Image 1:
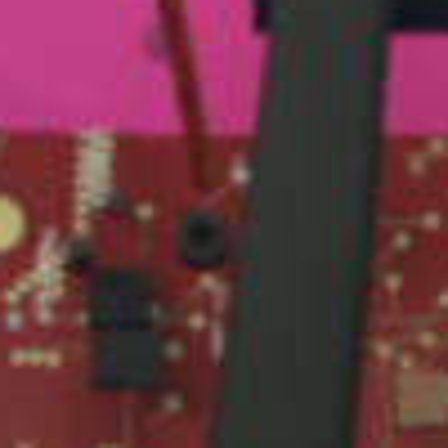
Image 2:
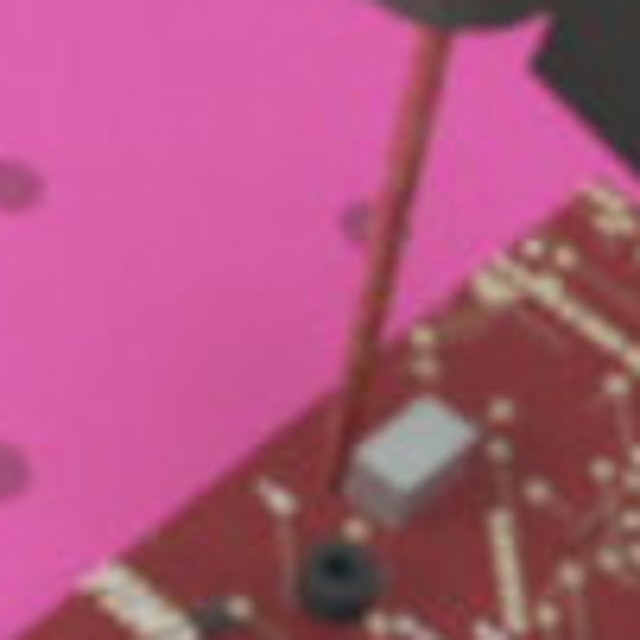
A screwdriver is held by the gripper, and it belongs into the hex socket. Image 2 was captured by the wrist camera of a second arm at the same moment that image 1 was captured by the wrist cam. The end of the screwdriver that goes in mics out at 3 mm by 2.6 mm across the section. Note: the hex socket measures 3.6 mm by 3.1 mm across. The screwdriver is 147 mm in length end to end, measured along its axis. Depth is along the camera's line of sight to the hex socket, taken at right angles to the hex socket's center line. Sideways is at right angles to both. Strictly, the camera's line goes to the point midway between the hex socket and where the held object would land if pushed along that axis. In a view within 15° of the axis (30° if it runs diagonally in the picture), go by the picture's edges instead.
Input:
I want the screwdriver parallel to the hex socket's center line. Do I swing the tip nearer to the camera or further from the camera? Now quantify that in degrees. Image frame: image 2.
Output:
Nearer, 4°

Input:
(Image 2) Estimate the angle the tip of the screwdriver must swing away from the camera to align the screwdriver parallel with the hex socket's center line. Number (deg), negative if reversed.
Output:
-4

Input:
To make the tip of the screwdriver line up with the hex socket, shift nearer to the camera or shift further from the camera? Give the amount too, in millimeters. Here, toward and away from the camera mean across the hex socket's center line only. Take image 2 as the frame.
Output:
Nearer, 1.8 mm

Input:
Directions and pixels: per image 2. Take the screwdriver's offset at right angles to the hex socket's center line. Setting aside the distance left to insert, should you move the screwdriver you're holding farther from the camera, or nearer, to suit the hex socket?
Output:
Nearer

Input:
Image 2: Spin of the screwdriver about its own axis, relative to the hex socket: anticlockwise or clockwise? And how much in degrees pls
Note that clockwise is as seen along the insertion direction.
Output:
Hard to tell from this view: somewhere between 10° clockwise and 35° anticlockwise. I'd look again from closer, or from another side.
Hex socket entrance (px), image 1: (202, 234)
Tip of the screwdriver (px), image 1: (205, 183)
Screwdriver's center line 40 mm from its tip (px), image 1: (176, 38)
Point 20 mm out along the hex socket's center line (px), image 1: (204, 174)
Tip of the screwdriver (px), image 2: (330, 485)
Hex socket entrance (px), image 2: (341, 566)
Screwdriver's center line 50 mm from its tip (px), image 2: (414, 122)
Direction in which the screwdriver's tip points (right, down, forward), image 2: [0.01, 0.62, 0.79]
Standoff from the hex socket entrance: 8.4 mm
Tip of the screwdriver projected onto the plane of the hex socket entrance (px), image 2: (312, 541)
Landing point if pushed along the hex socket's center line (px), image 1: (204, 208)
